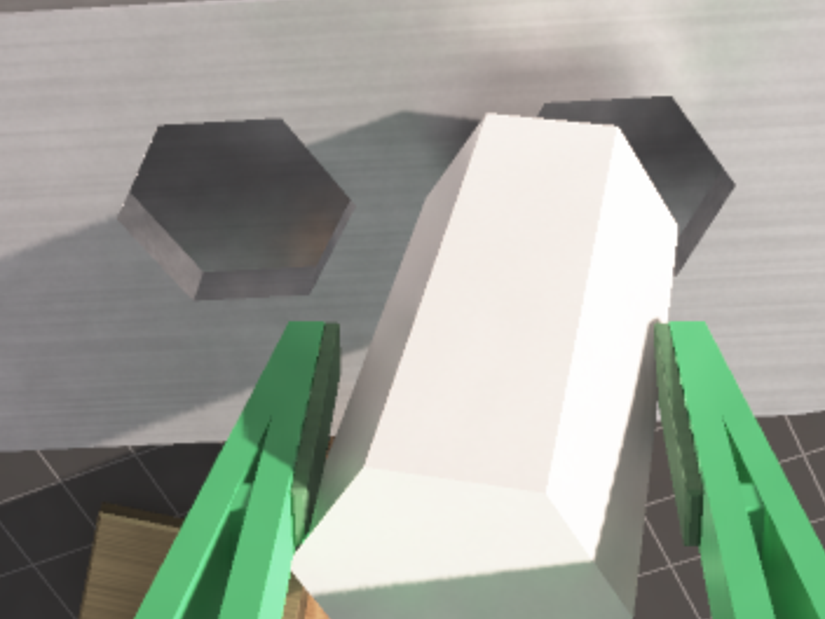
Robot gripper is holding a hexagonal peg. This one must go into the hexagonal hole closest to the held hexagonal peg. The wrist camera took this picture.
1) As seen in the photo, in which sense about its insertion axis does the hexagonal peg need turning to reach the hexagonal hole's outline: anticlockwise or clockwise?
anticlockwise
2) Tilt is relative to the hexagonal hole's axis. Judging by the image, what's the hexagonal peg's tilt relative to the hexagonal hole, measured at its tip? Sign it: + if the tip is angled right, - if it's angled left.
10°
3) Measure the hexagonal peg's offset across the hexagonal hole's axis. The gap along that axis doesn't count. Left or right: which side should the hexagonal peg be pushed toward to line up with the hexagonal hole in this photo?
right
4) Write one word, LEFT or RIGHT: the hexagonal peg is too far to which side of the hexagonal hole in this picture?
LEFT
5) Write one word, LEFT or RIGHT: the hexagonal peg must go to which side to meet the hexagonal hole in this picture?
RIGHT
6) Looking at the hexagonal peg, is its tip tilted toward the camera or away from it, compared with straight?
toward
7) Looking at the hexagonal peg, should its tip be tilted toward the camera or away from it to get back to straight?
away
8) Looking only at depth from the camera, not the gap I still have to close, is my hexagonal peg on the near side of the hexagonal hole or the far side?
It's on the near side.
